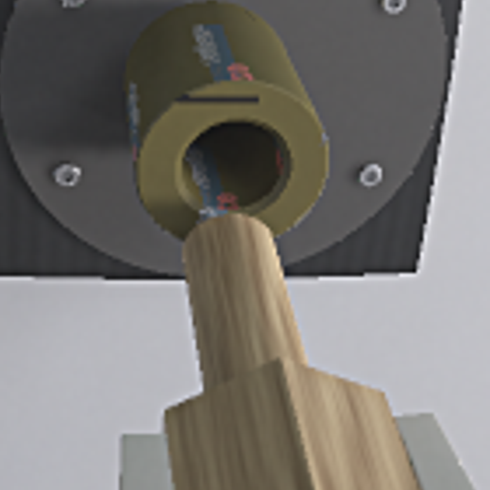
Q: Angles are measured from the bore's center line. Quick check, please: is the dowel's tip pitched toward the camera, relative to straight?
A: Yes
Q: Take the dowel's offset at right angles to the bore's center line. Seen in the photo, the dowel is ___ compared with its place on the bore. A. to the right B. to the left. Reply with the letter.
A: B
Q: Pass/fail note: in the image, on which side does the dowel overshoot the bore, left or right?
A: Left
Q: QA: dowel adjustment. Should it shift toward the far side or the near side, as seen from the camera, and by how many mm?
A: Near side, 11.3 mm
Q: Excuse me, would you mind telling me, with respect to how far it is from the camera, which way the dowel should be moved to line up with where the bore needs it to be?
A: Nearer the camera
